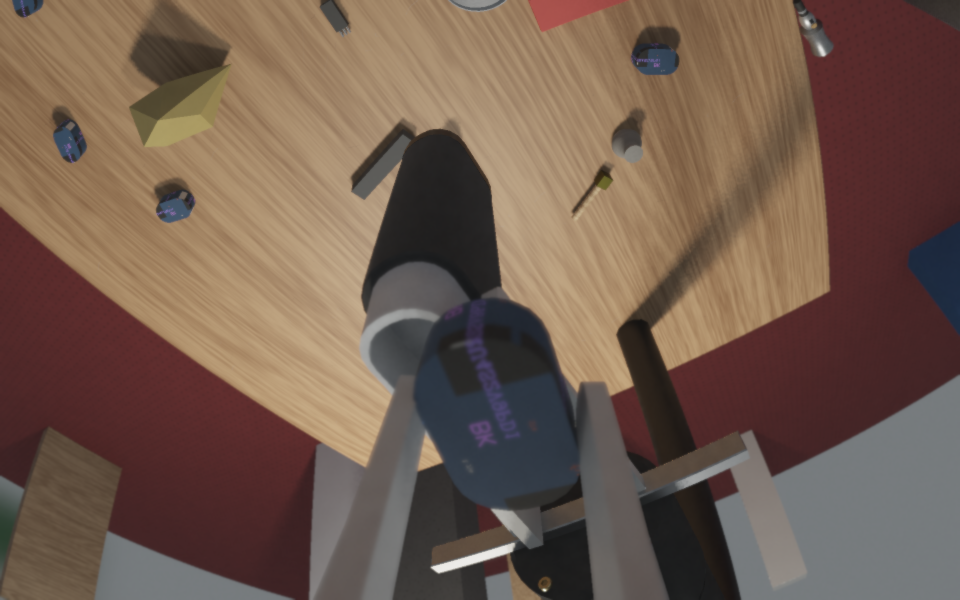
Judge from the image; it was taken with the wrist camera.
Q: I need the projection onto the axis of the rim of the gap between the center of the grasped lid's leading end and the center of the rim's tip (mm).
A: 6.9 mm
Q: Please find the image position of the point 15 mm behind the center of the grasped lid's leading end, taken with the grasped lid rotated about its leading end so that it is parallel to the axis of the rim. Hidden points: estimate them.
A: (507,439)
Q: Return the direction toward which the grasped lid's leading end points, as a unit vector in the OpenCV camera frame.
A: [0.06, -0.43, 0.90]
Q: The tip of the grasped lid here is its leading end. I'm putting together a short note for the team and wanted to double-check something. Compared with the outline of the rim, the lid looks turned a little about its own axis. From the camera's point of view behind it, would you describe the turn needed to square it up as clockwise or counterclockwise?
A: Counterclockwise
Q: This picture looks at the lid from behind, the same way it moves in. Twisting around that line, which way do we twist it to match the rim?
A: Counterclockwise.
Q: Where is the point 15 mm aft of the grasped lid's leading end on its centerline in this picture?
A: (500,431)
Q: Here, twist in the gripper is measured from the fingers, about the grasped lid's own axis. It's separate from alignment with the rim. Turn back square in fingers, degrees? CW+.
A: +20°
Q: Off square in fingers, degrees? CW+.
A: -20°
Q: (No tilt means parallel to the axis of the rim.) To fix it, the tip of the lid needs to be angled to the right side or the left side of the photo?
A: It needs to be angled to the left side.
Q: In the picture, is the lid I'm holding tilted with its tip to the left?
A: No
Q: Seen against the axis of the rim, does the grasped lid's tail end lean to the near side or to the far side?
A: near side
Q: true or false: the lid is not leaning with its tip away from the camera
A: false
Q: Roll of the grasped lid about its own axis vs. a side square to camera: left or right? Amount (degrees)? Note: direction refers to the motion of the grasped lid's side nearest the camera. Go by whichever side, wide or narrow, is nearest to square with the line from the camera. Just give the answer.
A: left, 20°
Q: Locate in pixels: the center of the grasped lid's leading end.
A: (502,386)
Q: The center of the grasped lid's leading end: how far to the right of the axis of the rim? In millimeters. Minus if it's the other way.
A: 15.2
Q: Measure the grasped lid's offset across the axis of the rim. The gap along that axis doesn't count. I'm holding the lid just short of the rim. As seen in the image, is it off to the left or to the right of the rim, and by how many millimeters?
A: To the right, 15.2 mm
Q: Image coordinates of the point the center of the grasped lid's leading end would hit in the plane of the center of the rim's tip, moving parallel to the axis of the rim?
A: (500,365)
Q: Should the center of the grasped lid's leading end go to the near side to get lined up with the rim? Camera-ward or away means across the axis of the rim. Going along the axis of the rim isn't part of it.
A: no
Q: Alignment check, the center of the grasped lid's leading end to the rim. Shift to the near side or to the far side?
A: far side
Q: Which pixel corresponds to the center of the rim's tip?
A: (433,377)
